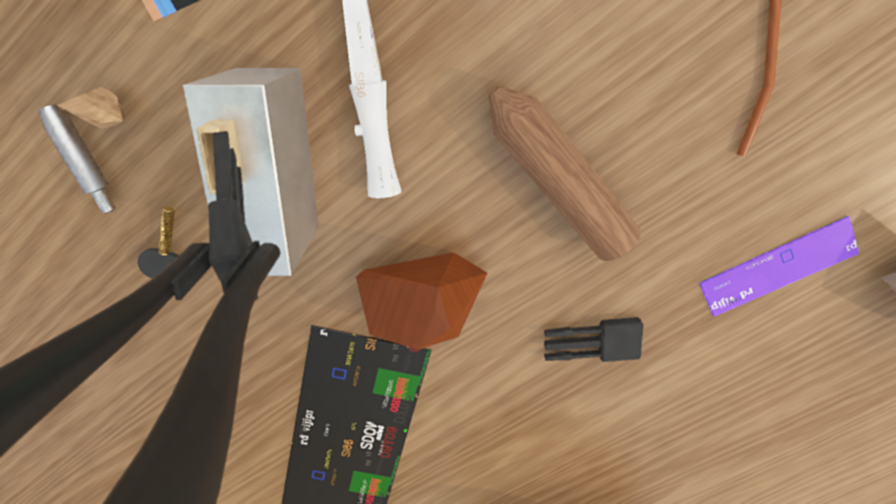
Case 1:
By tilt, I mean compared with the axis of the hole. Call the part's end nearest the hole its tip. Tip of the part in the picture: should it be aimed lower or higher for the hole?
lower

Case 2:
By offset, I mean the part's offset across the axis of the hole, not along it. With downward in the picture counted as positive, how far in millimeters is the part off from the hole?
-4.7 mm

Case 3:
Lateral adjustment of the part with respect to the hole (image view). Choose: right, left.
Left

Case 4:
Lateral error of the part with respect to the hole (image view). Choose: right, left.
Right

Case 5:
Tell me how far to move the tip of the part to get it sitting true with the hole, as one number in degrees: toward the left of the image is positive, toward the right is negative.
-15°

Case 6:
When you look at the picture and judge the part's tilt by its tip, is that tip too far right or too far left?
The tip is too far left.

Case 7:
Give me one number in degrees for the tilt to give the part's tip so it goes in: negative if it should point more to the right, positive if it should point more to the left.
-15°

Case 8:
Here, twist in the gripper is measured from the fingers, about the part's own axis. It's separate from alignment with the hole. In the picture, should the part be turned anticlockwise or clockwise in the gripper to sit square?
anticlockwise

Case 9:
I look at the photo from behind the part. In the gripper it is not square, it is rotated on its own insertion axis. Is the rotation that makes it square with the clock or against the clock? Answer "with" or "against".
against
